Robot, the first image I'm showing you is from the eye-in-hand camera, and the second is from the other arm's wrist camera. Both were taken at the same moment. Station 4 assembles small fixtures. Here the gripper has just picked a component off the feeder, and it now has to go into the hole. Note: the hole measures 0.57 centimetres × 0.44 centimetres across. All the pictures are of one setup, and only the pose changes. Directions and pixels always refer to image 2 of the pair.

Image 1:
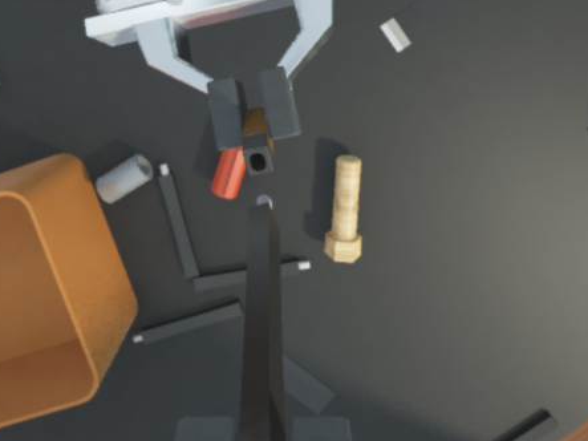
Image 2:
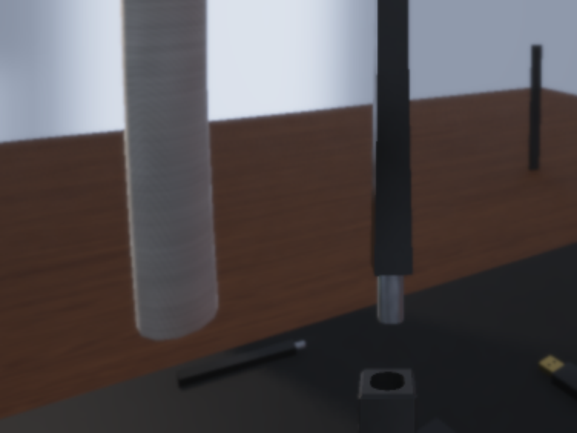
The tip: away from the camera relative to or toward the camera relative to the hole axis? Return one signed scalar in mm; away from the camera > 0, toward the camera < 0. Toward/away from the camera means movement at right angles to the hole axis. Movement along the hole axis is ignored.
10
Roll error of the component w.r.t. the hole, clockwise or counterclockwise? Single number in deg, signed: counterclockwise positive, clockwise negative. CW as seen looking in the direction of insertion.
5

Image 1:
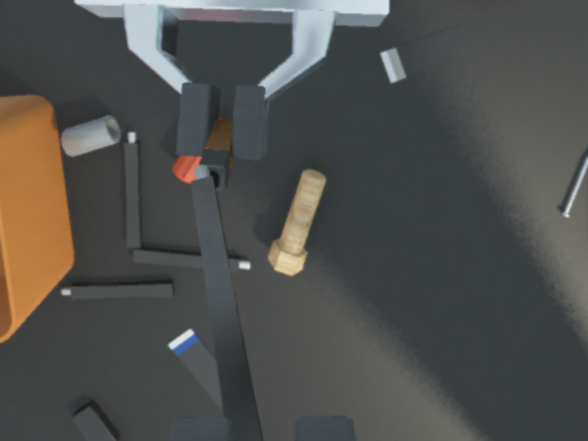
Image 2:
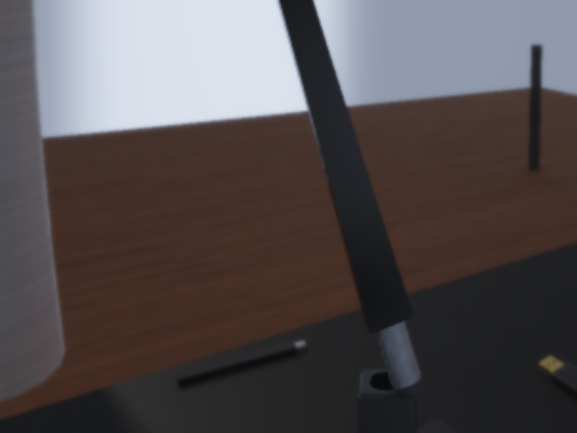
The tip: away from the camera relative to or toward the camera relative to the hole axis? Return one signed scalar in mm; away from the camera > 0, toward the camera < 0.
-3
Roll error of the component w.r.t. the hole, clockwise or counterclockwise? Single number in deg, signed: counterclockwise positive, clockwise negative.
8

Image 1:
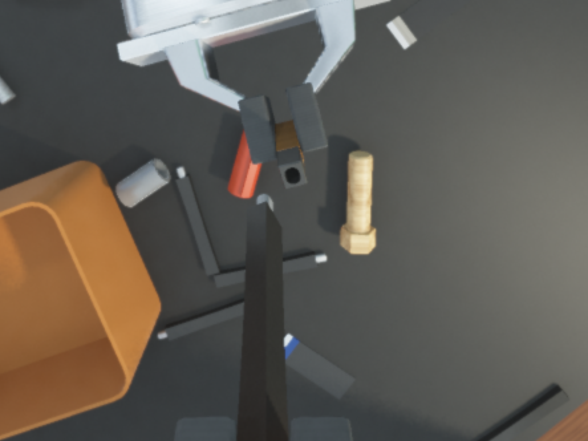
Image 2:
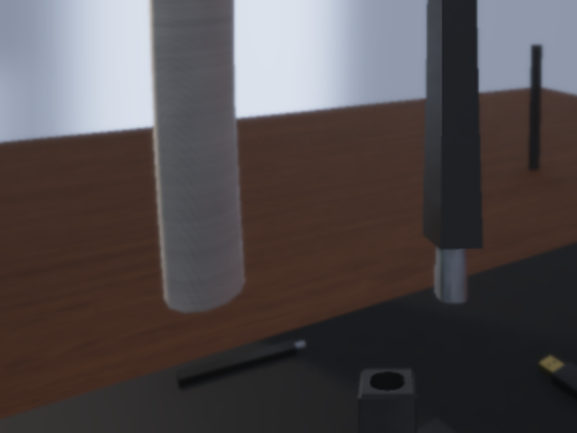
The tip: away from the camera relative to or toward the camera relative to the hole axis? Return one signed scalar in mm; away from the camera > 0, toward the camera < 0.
-1
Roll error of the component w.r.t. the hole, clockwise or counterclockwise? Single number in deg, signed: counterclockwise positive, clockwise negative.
10

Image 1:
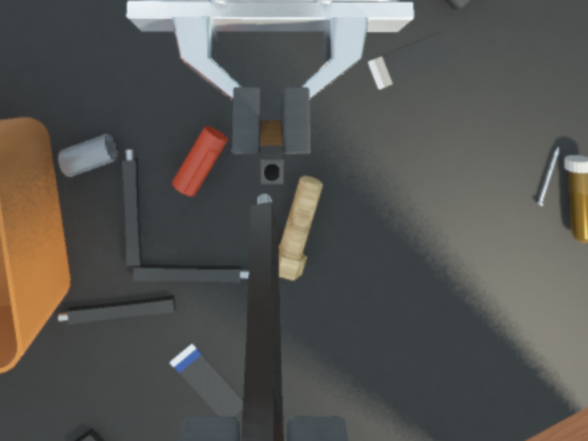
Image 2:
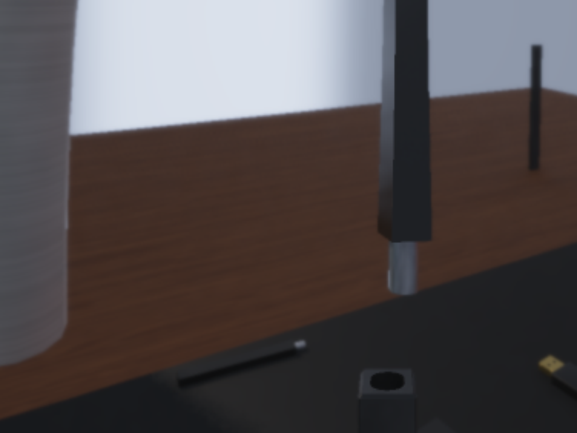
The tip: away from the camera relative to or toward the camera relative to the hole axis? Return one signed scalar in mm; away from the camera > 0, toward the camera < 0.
2
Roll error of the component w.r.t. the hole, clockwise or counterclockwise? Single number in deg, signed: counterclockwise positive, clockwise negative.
13

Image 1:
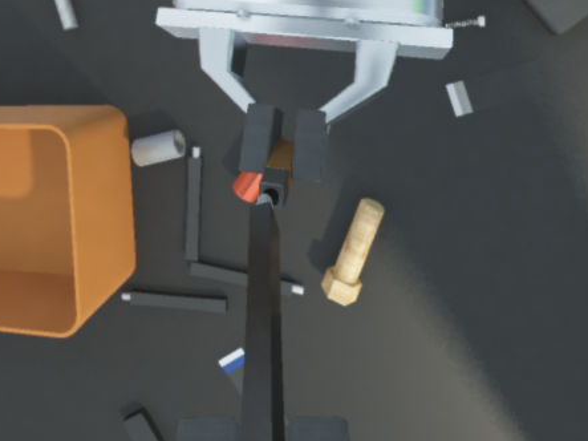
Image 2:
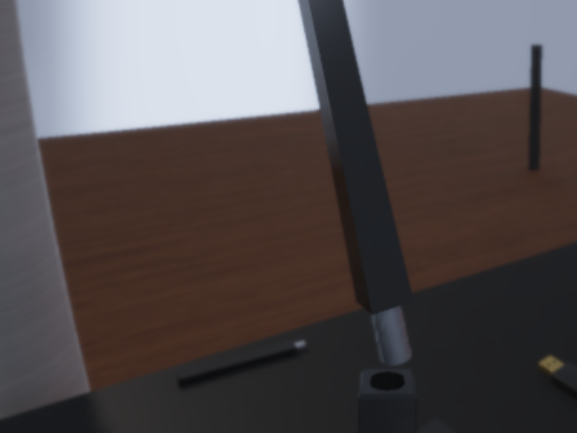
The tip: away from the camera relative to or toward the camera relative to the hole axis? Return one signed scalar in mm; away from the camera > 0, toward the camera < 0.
0
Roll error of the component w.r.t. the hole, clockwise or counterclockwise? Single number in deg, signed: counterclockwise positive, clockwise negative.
16
